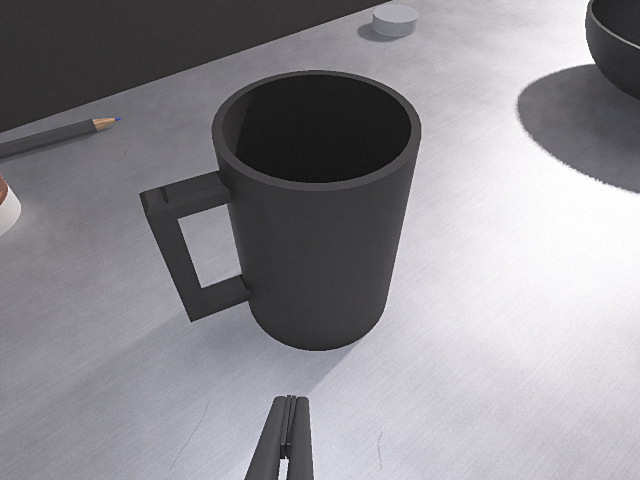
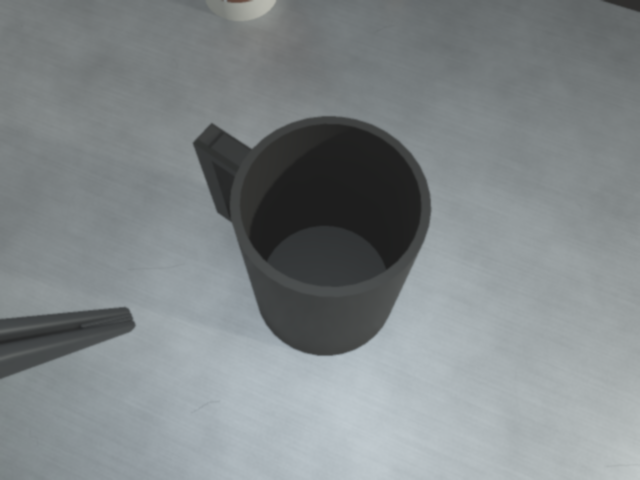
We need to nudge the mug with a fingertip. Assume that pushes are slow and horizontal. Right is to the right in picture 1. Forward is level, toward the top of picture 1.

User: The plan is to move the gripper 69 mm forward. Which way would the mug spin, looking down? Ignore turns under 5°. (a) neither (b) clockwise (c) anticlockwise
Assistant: a

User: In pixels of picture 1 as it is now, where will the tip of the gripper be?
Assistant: (298, 222)
